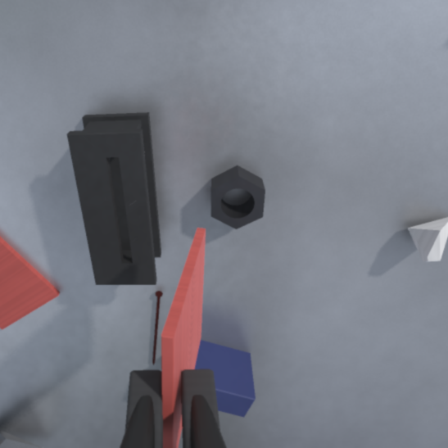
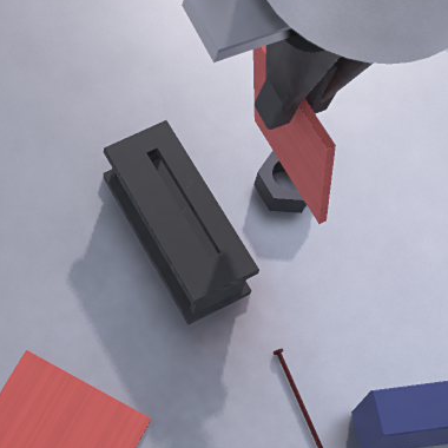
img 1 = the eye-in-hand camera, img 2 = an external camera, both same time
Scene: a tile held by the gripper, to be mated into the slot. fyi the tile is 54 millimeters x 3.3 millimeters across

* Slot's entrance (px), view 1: (120, 214)
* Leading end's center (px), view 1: (199, 285)
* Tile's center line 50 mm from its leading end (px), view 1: (175, 379)
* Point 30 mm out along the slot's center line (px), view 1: (106, 251)
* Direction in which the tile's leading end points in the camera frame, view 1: [0.21, -0.42, 0.88]
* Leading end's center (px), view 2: (289, 169)
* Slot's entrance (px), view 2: (182, 201)
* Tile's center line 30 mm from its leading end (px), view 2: (291, 132)
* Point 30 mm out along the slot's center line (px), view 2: (188, 169)
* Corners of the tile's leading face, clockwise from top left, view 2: (254, 120), (261, 117), (326, 221), (319, 224)
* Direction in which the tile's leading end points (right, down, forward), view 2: [0.16, 0.42, 0.89]
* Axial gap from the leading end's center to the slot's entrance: 28.9 mm
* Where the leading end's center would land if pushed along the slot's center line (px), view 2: (277, 200)
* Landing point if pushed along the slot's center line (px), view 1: (200, 246)
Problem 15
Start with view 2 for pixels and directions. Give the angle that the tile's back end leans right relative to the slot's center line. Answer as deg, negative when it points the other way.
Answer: -8
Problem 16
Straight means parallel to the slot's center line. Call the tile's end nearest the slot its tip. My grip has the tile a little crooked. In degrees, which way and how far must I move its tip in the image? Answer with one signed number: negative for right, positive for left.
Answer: 8°
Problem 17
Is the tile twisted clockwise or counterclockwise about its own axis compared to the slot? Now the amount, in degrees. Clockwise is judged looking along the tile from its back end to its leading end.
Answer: Clockwise, 3°
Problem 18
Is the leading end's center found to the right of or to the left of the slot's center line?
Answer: Right
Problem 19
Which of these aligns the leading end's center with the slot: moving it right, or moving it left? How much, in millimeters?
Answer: Left, 39.1 mm
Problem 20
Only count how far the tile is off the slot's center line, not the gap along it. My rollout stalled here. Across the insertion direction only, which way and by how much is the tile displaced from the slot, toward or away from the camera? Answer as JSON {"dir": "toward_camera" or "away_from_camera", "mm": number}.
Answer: {"dir": "away_from_camera", "mm": 12.1}
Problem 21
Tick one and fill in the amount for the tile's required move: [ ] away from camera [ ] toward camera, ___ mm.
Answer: Toward camera, 12.1 mm
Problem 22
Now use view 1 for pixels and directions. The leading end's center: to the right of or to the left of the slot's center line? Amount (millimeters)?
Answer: Right, 39.9 mm
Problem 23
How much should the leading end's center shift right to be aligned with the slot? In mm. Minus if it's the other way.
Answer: -39.9
